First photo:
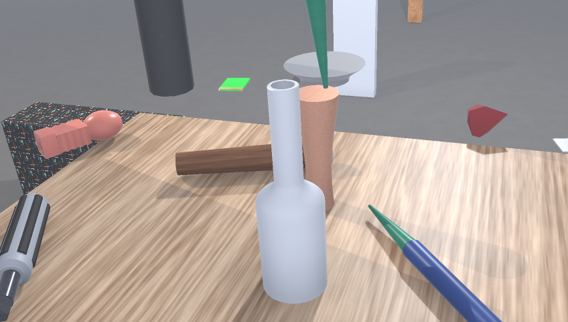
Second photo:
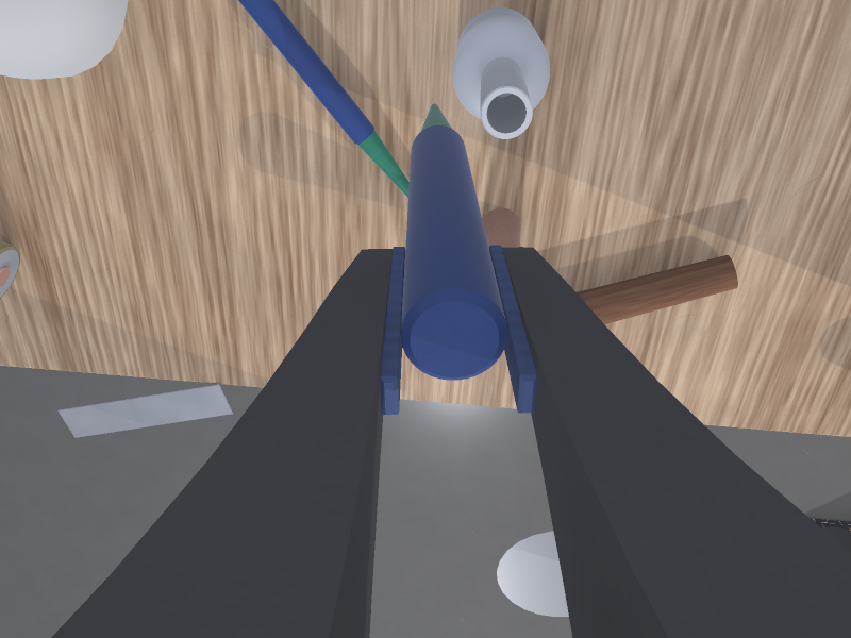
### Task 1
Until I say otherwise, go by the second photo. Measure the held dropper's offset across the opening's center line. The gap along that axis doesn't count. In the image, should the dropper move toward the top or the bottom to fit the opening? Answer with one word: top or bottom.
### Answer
bottom
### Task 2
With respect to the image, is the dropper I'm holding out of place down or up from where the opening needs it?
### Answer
up
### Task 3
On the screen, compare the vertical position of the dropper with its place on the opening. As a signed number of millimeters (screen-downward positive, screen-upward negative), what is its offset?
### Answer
-1.3 mm
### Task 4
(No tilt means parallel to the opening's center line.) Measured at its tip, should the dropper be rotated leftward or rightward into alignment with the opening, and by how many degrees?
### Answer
Rightward, 4.5°
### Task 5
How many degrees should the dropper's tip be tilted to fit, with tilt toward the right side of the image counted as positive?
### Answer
4.5°
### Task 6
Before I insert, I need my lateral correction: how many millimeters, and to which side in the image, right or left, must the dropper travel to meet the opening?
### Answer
19.9 mm, right
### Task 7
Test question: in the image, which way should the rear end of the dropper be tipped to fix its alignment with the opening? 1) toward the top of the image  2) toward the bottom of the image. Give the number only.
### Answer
2
